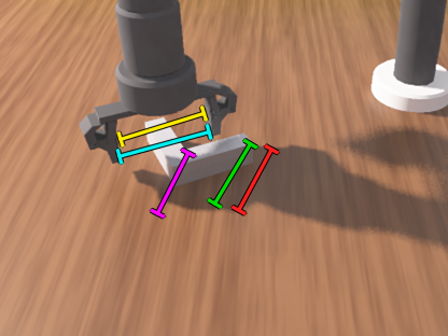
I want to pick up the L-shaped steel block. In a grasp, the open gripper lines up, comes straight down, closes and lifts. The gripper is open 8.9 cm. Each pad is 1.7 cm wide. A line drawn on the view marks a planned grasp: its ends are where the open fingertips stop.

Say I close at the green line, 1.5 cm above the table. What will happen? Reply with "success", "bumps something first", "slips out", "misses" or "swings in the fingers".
bumps something first
